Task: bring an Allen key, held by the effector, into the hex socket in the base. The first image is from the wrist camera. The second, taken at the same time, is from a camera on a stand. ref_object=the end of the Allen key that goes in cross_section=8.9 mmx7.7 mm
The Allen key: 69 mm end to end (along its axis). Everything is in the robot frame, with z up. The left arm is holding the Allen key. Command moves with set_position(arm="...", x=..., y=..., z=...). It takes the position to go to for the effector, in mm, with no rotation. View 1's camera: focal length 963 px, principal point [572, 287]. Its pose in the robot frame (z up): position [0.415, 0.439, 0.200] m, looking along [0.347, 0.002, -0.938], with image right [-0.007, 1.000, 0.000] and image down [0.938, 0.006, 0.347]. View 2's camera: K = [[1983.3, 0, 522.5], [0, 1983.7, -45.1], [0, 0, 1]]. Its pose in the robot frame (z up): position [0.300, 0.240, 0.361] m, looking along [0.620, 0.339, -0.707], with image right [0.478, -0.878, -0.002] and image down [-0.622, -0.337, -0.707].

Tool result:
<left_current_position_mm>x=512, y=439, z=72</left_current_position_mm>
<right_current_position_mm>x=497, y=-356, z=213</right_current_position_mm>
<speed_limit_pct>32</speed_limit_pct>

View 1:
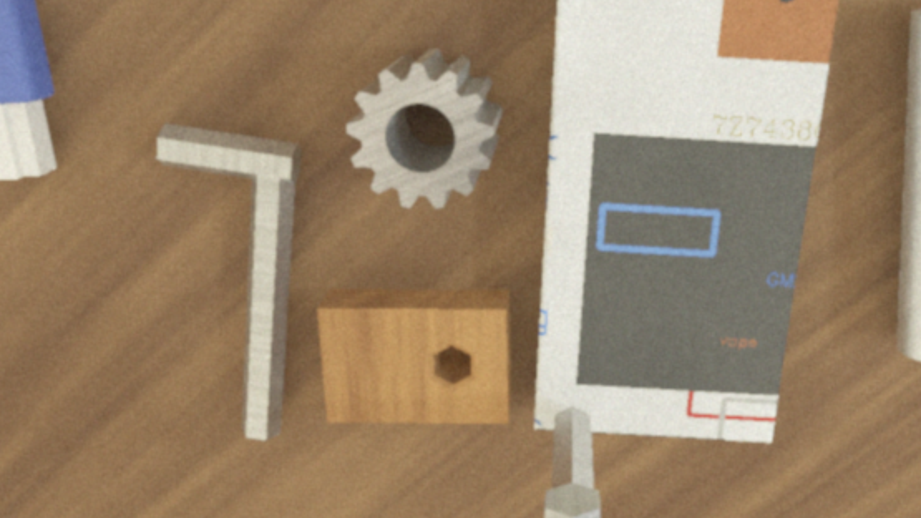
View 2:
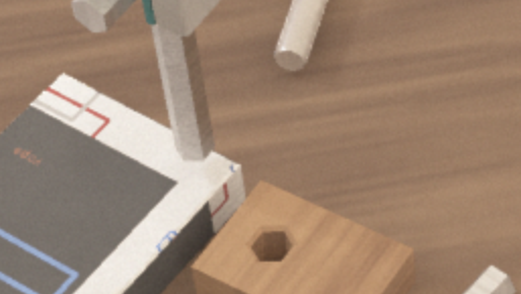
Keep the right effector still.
set_position(arm="right", x=497, y=-356, z=213)
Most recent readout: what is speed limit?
32%
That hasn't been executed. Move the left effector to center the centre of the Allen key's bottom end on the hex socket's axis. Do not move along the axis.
set_position(arm="left", x=502, y=413, z=72)
